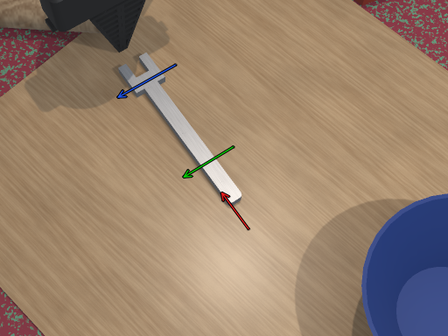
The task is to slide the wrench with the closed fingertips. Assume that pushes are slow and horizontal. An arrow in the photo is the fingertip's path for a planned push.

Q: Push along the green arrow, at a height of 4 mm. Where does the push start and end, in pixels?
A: From (233, 146) to (184, 176)

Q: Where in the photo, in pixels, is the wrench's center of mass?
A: (177, 122)

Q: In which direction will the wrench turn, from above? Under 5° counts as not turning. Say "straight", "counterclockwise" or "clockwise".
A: clockwise
